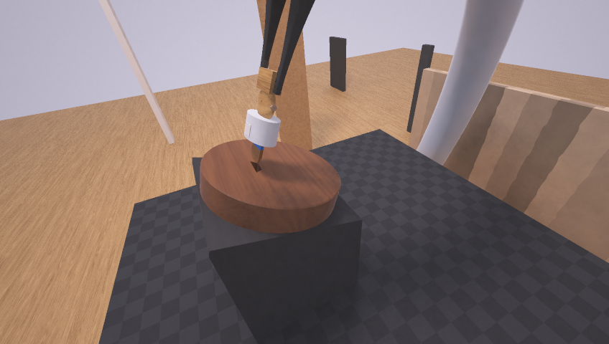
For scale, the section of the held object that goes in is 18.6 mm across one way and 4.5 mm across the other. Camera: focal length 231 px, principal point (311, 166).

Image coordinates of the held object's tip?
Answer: (256, 160)
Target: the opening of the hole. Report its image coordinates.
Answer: (256, 166)
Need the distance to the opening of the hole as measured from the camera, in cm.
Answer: 22.8 cm
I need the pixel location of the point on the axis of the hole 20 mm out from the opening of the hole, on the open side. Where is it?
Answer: (259, 147)
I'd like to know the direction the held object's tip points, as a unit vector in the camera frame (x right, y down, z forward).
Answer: [-0.24, 0.90, 0.36]
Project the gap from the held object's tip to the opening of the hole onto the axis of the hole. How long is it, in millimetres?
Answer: 6.8 mm
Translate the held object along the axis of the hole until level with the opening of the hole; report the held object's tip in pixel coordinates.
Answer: (255, 167)
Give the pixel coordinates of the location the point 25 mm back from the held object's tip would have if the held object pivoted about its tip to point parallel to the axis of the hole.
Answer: (259, 136)
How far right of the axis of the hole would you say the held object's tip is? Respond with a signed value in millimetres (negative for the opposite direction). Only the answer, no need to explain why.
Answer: -1.1
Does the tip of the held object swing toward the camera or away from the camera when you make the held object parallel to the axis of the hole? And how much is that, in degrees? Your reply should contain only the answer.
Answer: 4 deg away
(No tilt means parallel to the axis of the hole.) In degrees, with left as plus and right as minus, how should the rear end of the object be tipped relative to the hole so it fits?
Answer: +2°
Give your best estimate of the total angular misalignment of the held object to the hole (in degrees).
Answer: 4
